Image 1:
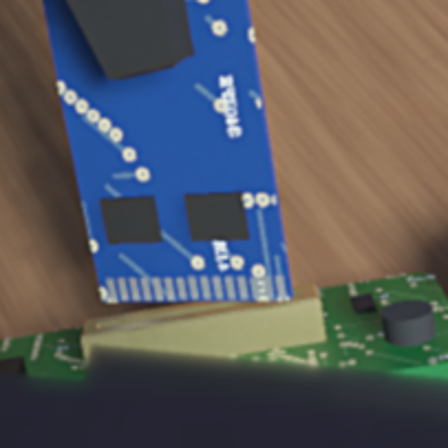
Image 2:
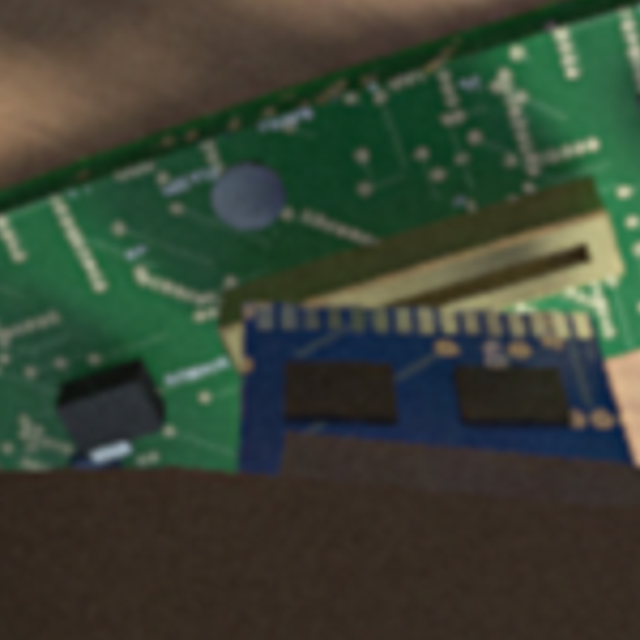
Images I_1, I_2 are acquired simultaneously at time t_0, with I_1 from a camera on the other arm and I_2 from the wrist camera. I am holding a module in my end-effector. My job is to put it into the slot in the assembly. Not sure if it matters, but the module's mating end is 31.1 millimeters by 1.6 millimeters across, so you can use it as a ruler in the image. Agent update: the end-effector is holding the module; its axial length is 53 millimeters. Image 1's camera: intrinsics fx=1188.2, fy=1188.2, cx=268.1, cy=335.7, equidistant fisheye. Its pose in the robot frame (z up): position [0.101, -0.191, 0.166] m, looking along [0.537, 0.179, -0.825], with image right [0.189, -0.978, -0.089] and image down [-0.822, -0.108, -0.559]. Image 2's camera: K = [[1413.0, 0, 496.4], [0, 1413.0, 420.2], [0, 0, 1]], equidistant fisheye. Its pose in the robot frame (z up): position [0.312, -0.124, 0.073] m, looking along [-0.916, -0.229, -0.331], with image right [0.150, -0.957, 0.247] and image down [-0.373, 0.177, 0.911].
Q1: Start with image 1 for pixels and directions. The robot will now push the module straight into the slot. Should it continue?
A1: No. Turn the module 23° counterclockwise, as seen from its rear end. Then push it straight in.
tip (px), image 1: [195, 299]
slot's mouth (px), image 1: [199, 309]
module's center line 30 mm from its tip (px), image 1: [160, 109]
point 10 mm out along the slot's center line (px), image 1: [188, 247]
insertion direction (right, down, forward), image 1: [0.14, 0.91, 0.40]
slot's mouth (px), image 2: [420, 303]
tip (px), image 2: [418, 314]
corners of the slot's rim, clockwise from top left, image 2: [251, 345], [587, 241], [593, 262], [260, 364]
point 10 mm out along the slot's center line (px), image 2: [430, 368]
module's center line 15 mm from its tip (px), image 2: [433, 417]
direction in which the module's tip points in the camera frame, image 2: [-0.12, -0.61, 0.78]
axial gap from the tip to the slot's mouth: 2 mm
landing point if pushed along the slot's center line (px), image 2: [417, 304]
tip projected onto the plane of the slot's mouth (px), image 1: [197, 309]
